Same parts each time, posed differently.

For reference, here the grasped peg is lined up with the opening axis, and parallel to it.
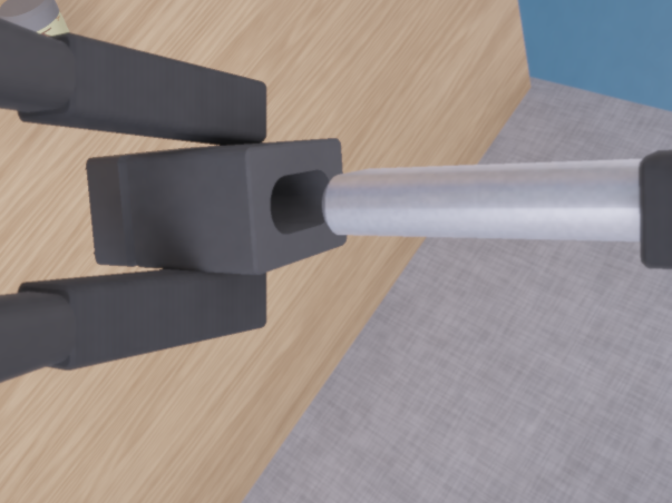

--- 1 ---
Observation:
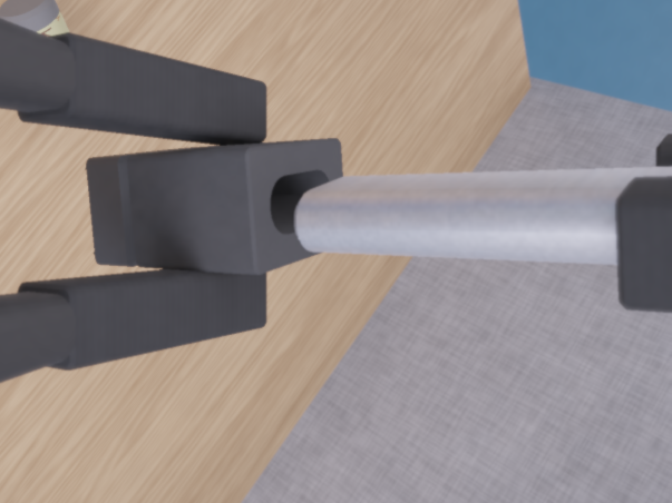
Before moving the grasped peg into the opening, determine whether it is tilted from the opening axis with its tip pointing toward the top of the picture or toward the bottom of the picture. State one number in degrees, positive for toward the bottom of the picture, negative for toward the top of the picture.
-0.1

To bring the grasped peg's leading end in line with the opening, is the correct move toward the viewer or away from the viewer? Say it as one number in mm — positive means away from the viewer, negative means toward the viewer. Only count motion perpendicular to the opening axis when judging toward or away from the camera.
+4.9

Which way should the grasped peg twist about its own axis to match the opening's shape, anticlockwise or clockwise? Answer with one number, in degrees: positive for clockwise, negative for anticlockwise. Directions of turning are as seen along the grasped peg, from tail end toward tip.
+5.6

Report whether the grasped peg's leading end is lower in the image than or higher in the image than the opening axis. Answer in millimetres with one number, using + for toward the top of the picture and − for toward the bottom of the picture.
-1.6
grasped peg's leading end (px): [323, 212]
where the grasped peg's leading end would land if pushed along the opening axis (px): [284, 212]
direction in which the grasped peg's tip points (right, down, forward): [-0.78, 0.00, 0.63]
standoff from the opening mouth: 6.2 mm

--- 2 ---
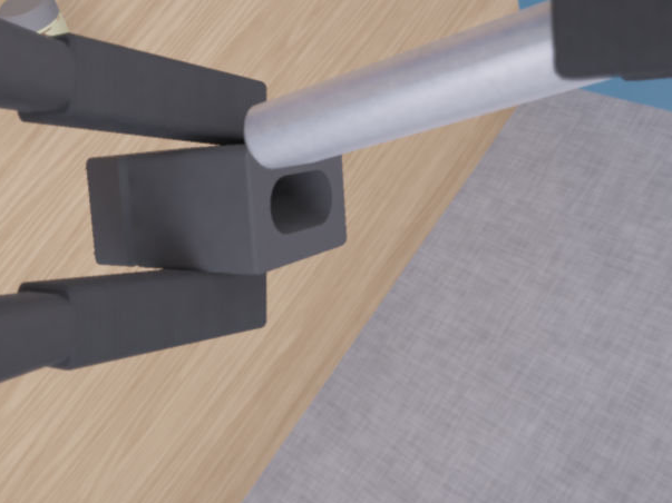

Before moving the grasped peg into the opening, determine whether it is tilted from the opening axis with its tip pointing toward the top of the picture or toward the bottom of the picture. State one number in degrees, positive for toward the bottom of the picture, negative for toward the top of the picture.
+11.3

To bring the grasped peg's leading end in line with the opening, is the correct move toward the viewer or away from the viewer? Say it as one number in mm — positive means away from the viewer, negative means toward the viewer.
+12.5

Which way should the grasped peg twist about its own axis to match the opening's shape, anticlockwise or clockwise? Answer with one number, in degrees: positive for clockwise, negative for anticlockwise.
0.0

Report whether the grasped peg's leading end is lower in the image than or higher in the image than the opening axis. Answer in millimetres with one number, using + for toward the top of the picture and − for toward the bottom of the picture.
+8.8
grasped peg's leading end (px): [279, 136]
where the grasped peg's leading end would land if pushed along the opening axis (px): [251, 138]
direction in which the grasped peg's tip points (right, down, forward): [-0.75, 0.19, 0.63]
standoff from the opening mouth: 4.4 mm

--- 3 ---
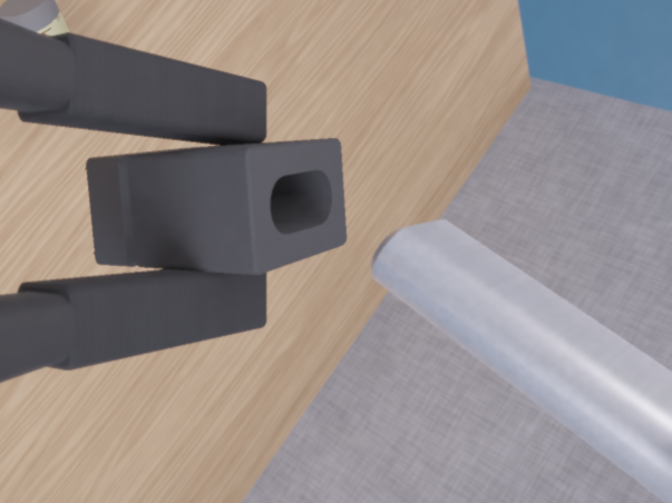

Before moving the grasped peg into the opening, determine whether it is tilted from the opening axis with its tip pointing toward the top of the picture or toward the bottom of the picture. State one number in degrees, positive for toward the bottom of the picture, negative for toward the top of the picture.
-32.8

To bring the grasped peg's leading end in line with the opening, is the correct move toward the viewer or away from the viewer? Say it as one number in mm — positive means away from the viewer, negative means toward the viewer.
+3.0

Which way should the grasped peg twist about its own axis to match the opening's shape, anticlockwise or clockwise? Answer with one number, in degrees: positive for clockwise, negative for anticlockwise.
-1.8

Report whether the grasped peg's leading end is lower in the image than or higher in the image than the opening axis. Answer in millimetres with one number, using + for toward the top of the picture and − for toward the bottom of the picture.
-5.7
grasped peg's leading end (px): [404, 244]
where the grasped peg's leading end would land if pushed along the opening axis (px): [291, 241]
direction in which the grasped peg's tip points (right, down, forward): [-0.66, -0.54, 0.52]
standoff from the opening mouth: 16.9 mm

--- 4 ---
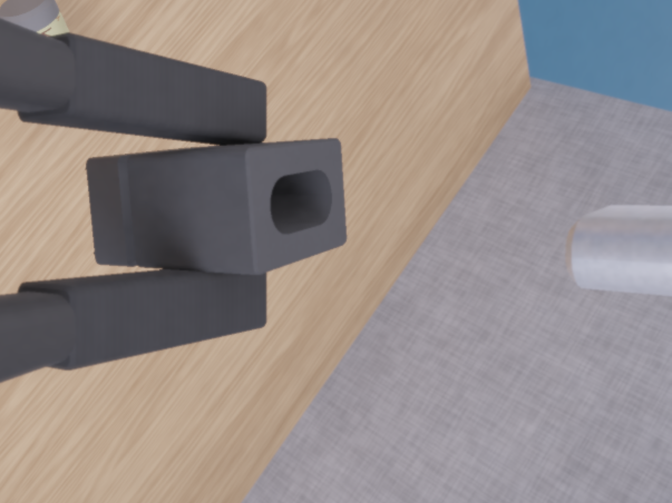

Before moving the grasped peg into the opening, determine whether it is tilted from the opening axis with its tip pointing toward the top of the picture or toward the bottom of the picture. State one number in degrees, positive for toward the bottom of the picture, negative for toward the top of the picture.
-1.2

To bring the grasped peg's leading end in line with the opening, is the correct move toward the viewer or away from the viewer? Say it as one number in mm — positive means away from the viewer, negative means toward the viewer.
-0.7

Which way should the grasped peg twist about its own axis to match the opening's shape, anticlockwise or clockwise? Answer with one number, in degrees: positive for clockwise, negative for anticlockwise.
0.0

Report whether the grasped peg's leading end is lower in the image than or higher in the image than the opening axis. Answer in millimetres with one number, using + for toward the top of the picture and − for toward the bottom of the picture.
-5.2
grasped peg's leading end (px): [589, 244]
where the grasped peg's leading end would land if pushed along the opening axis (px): [305, 237]
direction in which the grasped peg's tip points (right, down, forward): [-0.71, -0.02, 0.70]
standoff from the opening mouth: 37.7 mm

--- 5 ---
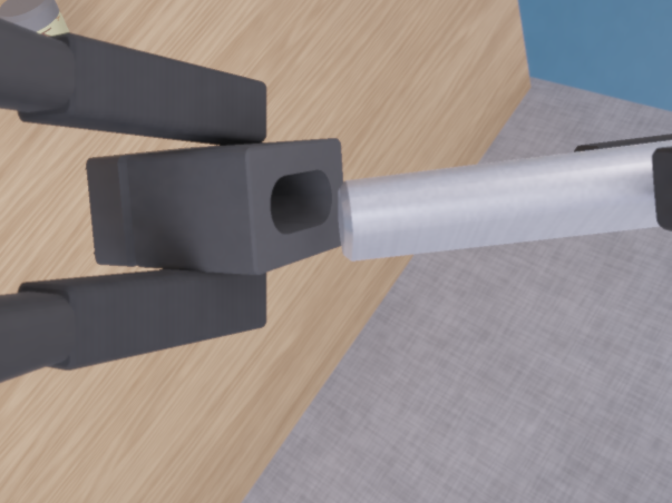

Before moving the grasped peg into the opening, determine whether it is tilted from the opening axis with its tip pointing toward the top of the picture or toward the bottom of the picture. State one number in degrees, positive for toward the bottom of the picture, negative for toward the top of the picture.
+7.0

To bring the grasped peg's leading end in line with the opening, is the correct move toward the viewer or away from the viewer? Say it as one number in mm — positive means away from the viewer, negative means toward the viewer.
-0.8

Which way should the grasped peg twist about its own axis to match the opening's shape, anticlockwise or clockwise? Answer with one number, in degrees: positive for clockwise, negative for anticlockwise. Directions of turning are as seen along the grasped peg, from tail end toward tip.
-28.3

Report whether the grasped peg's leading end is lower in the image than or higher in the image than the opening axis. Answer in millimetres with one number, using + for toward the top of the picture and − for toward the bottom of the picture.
-3.1
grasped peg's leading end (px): [341, 223]
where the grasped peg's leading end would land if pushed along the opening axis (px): [305, 222]
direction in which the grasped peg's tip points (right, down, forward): [-0.99, 0.12, 0.10]
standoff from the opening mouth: 5.7 mm

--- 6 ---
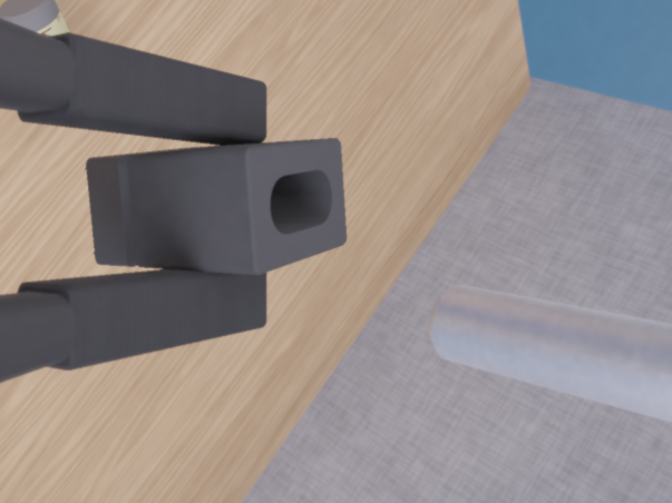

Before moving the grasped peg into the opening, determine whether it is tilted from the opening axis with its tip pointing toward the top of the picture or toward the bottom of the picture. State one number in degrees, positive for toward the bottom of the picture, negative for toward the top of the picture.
-6.1

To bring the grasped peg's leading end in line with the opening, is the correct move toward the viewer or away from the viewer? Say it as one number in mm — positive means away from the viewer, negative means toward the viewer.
+10.4

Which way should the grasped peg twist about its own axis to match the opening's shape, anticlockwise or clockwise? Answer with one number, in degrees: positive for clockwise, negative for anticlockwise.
-17.4

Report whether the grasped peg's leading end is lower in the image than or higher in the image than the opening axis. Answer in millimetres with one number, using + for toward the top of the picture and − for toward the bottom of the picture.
-14.5
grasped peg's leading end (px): [467, 323]
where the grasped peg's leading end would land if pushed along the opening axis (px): [258, 304]
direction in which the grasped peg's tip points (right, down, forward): [-0.65, -0.10, 0.76]
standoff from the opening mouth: 27.8 mm

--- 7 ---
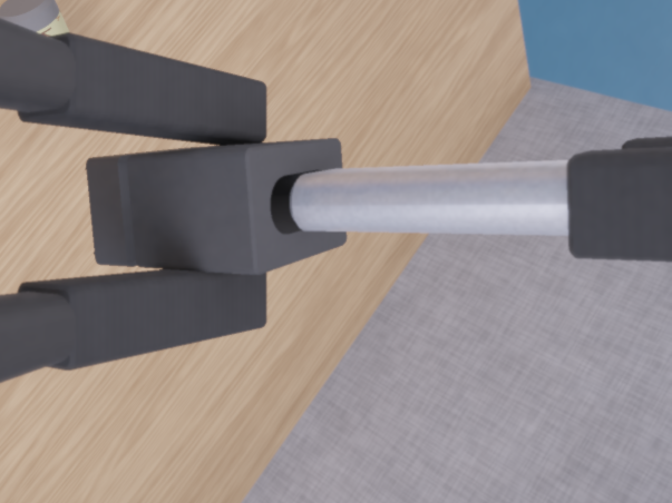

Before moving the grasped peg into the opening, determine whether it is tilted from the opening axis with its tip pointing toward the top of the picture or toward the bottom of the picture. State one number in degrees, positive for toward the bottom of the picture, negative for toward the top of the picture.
+0.1

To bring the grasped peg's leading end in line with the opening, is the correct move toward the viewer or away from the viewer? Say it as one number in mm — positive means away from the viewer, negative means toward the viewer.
-2.1

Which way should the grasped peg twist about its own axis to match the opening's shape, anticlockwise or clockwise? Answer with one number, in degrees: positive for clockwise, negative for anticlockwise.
-0.5

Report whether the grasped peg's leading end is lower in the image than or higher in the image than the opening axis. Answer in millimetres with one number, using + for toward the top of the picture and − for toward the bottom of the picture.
+0.3
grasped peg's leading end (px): [316, 199]
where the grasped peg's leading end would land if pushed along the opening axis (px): [310, 199]
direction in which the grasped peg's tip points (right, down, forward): [-0.80, 0.00, 0.60]
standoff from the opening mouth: 1.0 mm
